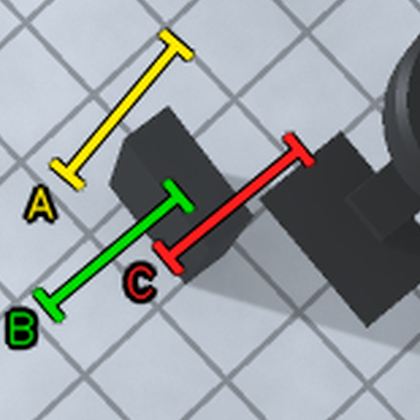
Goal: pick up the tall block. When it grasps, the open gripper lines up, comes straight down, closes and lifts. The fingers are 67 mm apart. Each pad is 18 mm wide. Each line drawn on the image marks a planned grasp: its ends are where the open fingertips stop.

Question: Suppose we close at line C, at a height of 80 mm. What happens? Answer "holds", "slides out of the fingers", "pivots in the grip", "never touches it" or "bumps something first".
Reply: holds
